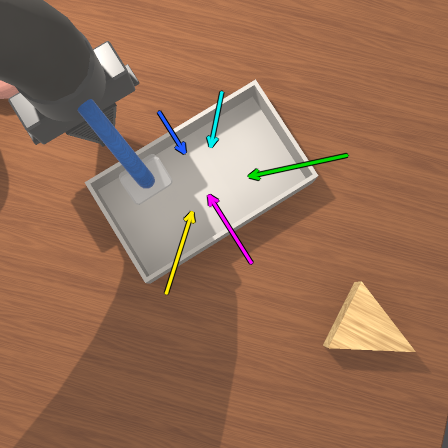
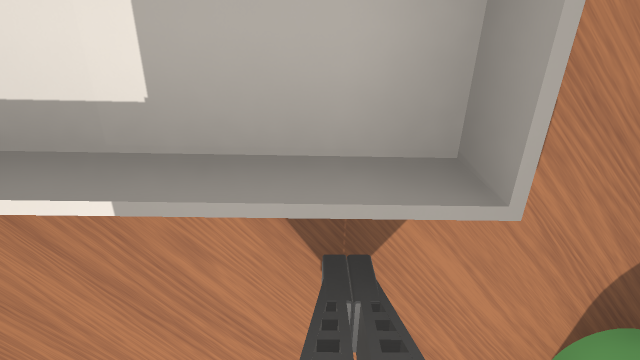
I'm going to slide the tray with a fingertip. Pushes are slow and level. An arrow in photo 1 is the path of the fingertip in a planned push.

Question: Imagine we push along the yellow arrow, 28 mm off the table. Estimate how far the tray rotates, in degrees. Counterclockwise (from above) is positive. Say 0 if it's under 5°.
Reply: -12

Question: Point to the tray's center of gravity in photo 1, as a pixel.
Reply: (202, 184)
